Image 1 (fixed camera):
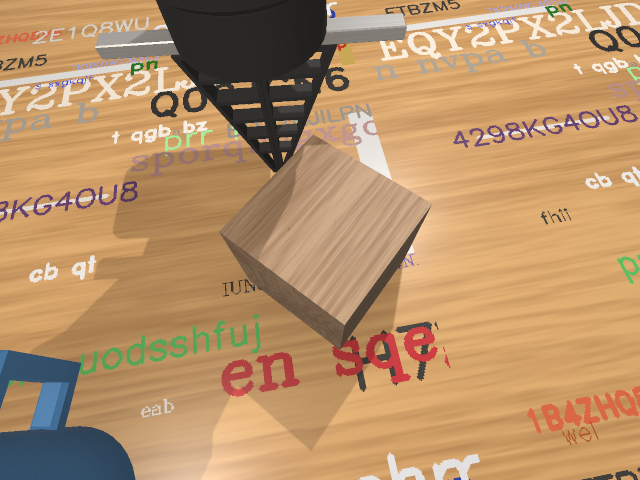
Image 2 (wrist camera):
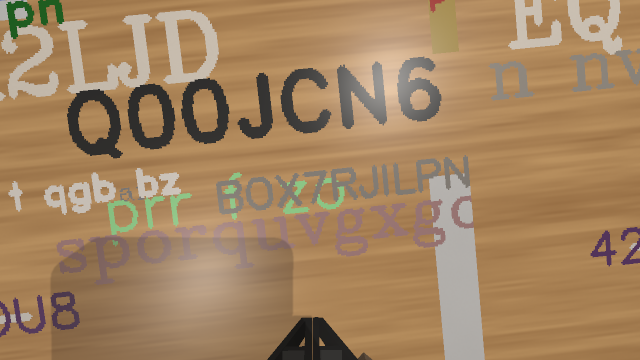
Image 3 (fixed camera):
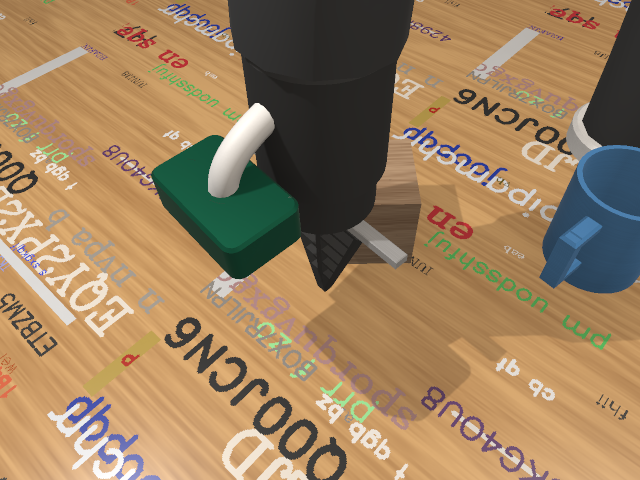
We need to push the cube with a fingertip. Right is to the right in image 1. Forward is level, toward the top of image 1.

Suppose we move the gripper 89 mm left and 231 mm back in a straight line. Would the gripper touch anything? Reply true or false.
true
